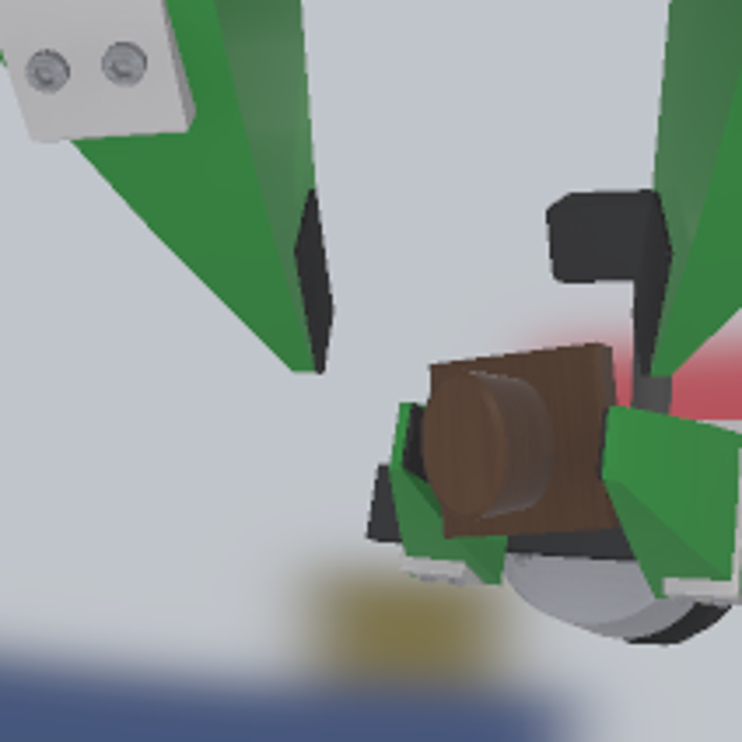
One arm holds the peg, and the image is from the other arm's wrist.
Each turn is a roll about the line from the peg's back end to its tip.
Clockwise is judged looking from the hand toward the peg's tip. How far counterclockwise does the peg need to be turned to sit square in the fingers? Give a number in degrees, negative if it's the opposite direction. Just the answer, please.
7
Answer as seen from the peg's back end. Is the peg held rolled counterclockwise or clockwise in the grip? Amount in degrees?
Clockwise, 7 degrees
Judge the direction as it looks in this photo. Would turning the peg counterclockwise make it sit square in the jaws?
No
